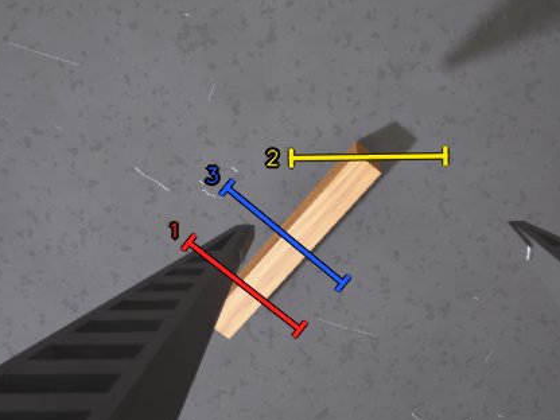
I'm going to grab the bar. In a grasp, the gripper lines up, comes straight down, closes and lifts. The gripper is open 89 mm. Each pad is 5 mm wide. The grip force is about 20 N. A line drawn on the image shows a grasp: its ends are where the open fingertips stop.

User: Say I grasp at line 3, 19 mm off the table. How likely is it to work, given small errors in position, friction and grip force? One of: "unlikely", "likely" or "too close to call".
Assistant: likely
